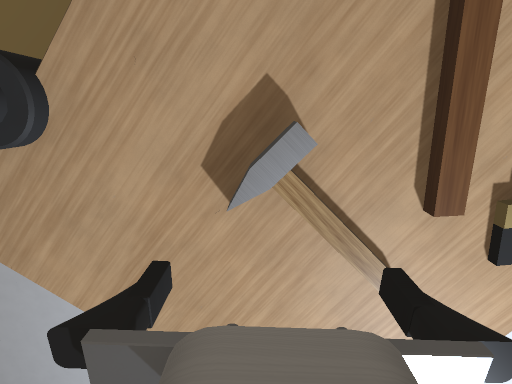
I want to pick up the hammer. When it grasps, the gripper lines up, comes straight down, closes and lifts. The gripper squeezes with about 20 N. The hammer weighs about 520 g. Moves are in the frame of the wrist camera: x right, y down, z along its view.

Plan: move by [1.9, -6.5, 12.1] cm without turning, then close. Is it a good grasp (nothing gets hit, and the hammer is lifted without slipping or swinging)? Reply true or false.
true

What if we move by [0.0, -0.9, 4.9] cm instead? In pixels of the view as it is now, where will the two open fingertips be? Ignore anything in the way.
[194, 239] and [346, 243]

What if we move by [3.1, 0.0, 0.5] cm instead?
[233, 272] and [435, 278]

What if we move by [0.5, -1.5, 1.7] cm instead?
[189, 239] and [374, 244]

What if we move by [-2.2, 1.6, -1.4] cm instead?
[113, 318] and [346, 326]
